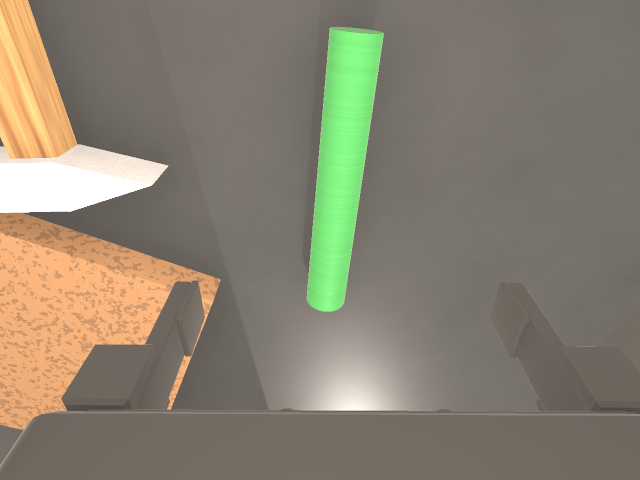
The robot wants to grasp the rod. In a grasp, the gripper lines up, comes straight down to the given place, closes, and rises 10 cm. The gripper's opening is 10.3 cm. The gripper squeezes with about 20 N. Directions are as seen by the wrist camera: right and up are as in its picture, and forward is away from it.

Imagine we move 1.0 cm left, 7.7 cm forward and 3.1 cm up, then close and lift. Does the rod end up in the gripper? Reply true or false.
true

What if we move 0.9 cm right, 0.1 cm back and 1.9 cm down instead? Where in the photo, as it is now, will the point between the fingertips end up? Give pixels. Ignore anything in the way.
(373, 355)

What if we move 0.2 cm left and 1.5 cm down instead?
(342, 341)
